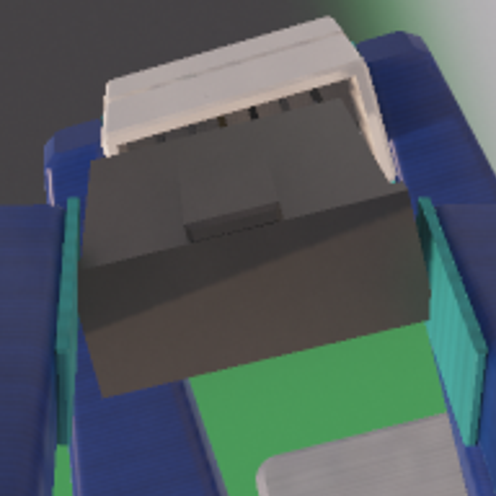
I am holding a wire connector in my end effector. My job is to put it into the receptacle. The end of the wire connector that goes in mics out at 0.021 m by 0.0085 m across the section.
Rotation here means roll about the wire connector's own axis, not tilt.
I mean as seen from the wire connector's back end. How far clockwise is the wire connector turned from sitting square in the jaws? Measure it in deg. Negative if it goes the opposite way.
-14
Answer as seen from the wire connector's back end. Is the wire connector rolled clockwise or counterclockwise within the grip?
Counterclockwise
